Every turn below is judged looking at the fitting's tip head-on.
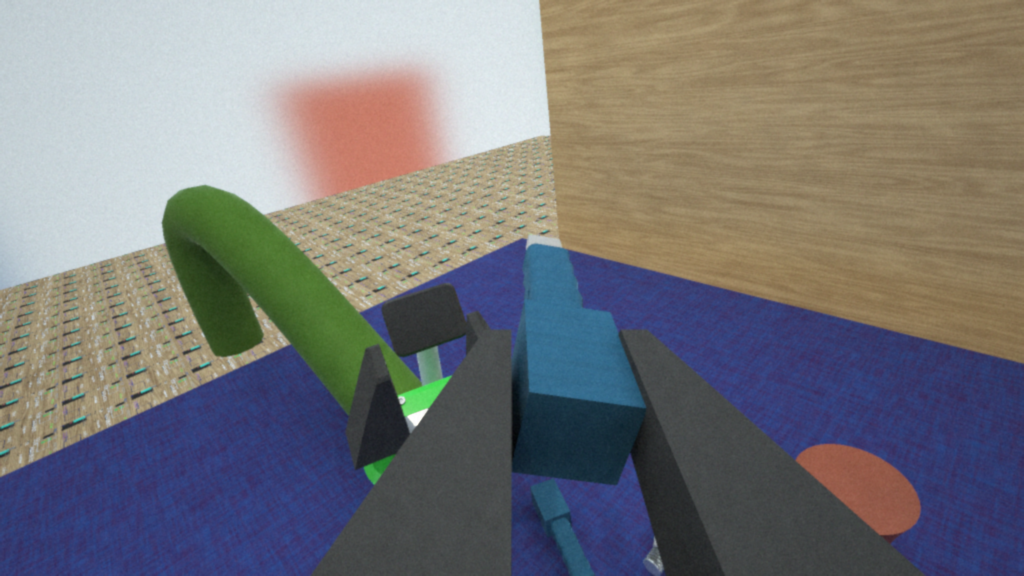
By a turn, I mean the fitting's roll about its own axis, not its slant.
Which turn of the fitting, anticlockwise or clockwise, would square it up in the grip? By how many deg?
10 deg clockwise
